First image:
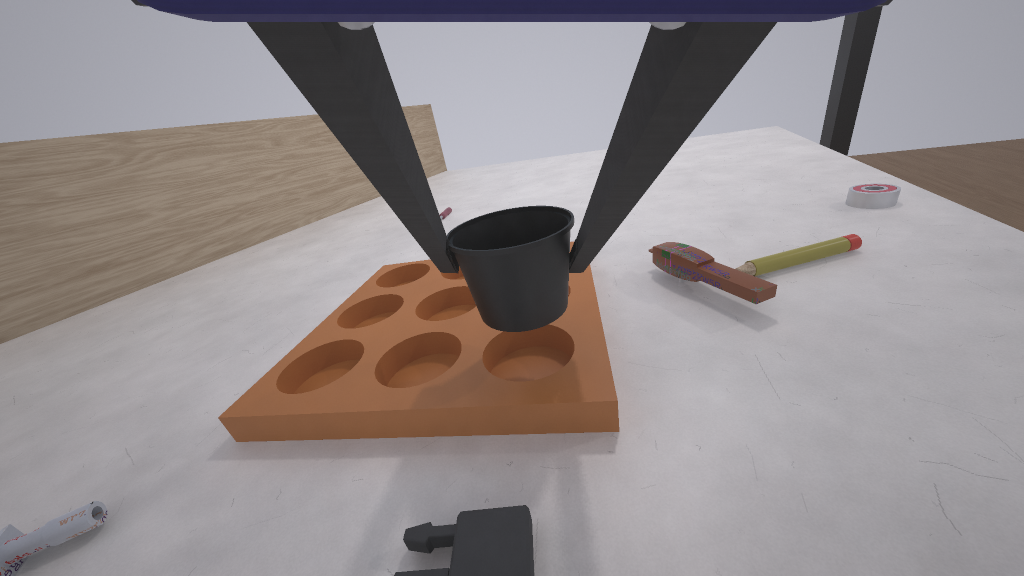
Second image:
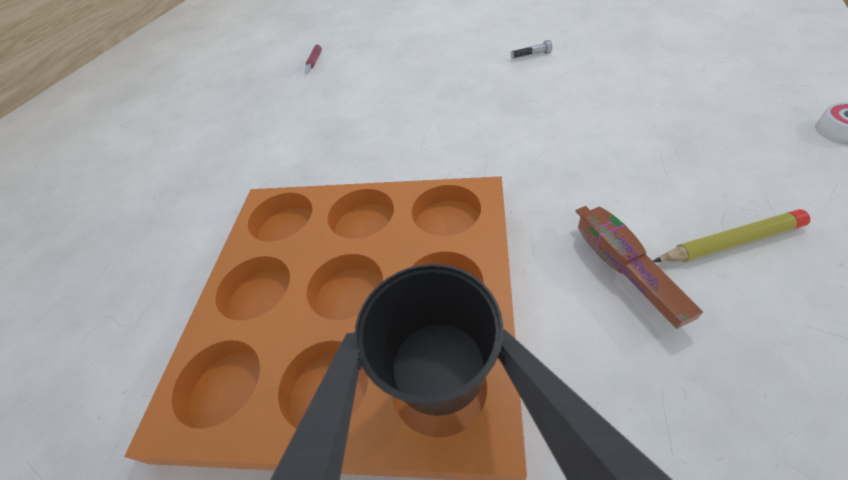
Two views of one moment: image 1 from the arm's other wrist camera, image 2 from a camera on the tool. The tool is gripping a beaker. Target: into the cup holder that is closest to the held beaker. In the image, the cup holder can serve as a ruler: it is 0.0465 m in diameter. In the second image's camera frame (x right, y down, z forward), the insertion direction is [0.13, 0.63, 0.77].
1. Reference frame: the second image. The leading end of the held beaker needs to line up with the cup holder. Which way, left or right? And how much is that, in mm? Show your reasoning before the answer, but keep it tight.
Leading end at (438, 366), cup holder at (438, 385)
Gap along the axis ≈ 25.0 mm
Pushed straight in, it lands at (443, 386)
Its miss has a component of 4.0 px right
Scale that way ≈ 2.07 px/mm
Offset = 4.0 / 2.07 = 1.9 mm
Final answer: 1.9 mm left

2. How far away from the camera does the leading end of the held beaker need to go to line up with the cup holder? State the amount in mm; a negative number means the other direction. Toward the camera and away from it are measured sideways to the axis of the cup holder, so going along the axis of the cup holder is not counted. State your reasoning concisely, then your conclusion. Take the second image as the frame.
The second image: leading end at (438, 366), cup holder at (438, 385)
The first image: leading end at (523, 306), cup holder at (527, 349)
Let g be the gap along the axis, d the offset away from the second image's camera, and s the offset to the right in the second image
s ≈ 1.9 mm
In the second image it looks 7.6 mm out along the axis: 0.34 g + 0.94 d - 0.01 s = 7.6
In the first image it looks 19.7 mm out along the axis: 0.81 g + 0.59 d + 0.06 s = 19.7
Solving: g = 24.8 mm, d = -0.9 mm
Final answer: 0.9
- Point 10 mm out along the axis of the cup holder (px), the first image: (524, 332)
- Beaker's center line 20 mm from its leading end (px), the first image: (516, 267)
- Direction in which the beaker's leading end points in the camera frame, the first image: [0.17, 0.87, 0.45]
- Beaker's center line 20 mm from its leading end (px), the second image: (433, 347)
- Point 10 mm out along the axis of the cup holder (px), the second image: (436, 378)
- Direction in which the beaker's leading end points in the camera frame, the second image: [0.13, 0.62, 0.78]
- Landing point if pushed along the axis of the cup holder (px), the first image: (531, 349)

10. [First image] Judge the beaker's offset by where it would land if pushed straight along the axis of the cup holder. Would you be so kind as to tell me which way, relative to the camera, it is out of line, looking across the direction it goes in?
Toward the camera

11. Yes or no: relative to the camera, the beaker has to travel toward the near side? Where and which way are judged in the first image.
No
